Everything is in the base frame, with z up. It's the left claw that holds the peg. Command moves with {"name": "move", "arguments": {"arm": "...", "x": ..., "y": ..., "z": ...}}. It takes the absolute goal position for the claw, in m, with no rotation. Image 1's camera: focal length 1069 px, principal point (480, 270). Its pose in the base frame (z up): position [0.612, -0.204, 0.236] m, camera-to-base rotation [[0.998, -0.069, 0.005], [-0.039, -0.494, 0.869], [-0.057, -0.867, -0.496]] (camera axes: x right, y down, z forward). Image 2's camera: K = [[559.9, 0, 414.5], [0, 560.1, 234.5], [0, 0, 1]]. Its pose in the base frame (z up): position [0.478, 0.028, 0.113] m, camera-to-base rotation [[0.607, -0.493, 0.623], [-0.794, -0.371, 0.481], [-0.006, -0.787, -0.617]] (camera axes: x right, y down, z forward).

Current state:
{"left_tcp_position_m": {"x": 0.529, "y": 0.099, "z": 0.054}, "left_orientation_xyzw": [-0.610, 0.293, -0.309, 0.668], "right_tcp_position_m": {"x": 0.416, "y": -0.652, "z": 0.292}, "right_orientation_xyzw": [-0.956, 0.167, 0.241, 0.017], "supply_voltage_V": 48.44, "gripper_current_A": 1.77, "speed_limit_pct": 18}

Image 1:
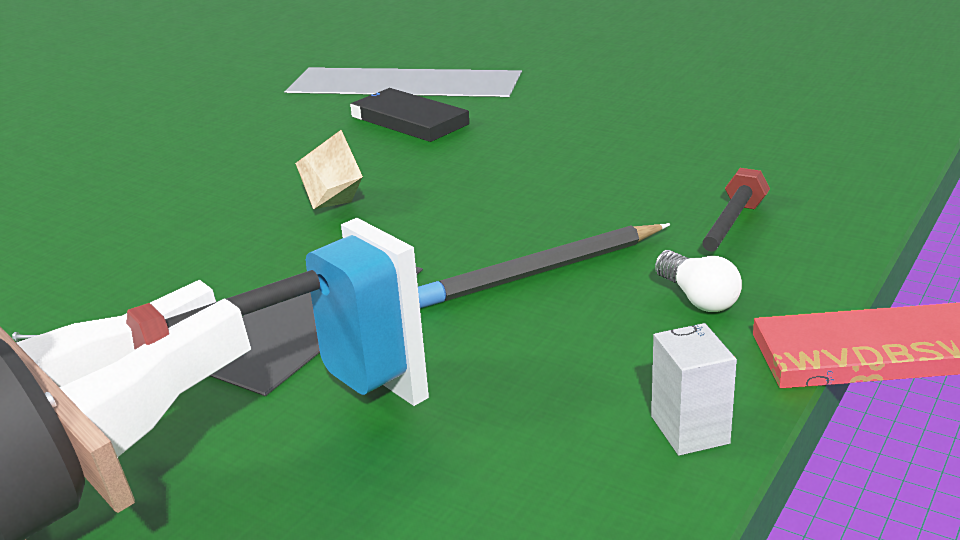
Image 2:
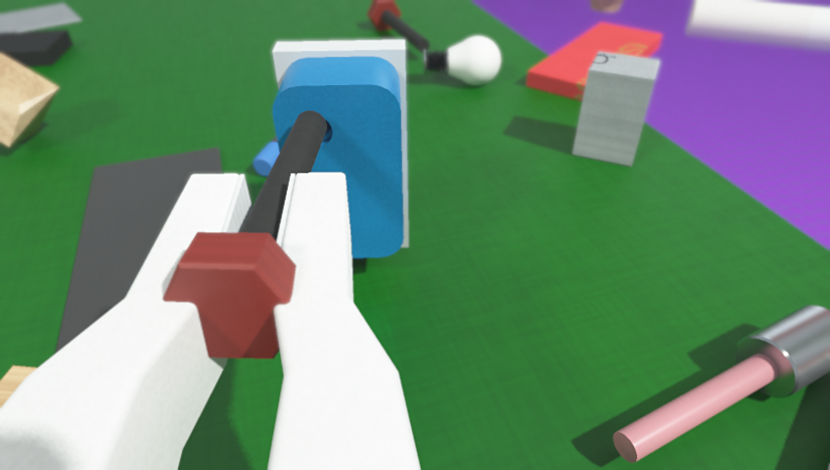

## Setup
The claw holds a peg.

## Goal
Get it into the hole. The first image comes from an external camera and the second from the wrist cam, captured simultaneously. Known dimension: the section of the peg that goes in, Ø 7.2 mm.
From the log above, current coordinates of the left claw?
{"x": 0.529, "y": 0.099, "z": 0.054}

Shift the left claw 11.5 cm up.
{"name": "move", "arguments": {"arm": "left", "x": 0.529, "y": 0.099, "z": 0.169}}
